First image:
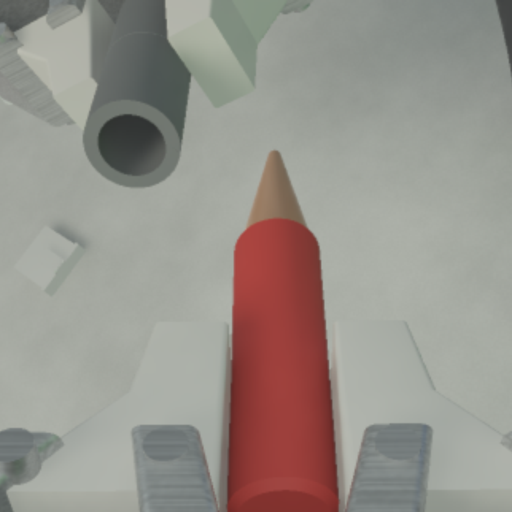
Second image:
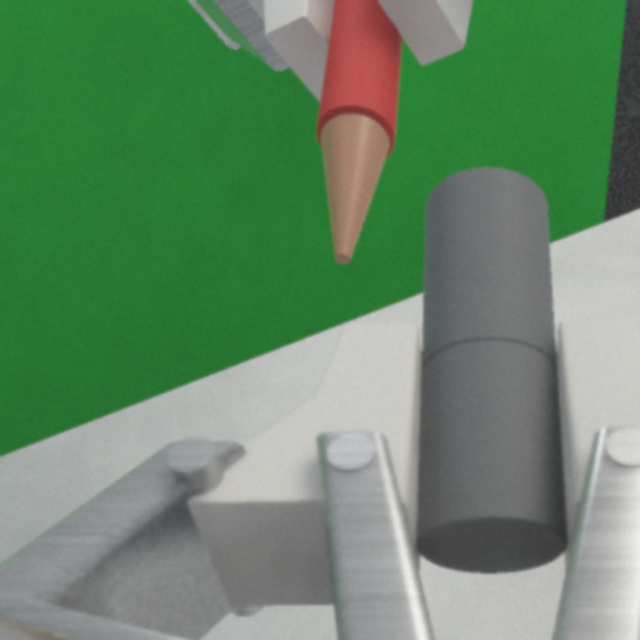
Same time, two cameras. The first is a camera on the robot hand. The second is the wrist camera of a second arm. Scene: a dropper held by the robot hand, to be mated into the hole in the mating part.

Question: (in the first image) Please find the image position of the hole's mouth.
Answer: (131, 145)
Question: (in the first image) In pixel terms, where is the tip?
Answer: (274, 155)
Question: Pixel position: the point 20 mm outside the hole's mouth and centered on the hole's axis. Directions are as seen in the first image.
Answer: (116, 214)
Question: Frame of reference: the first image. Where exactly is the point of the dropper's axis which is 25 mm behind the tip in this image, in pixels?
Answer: (276, 250)
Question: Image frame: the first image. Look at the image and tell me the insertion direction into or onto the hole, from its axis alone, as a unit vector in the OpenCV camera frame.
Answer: [0.00, -0.72, 0.69]
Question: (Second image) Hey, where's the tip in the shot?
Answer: (342, 258)
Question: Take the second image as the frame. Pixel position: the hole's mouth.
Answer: (486, 212)
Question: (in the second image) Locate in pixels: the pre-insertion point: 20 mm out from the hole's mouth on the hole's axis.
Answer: (484, 107)
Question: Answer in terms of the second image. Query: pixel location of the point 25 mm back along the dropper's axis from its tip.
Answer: (355, 140)
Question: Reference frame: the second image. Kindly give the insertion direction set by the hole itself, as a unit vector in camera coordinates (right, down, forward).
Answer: [0.01, 0.87, -0.49]
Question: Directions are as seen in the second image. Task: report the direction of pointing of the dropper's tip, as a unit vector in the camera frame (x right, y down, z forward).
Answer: [0.00, 0.85, -0.52]
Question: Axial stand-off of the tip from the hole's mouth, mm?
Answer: 2 mm
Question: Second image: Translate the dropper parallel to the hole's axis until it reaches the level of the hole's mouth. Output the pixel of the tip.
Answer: (341, 268)
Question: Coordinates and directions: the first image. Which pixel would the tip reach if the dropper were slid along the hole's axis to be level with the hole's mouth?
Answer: (274, 150)
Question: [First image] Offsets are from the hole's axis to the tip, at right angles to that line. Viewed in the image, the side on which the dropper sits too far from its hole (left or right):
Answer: Right
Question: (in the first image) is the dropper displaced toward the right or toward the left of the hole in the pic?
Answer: toward the right
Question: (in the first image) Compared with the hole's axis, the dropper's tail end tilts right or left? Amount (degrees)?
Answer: 1° right
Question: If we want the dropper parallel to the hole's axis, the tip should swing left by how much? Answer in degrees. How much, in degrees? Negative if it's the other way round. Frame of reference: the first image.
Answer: -1
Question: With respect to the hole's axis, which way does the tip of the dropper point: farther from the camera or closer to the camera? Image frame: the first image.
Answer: Closer
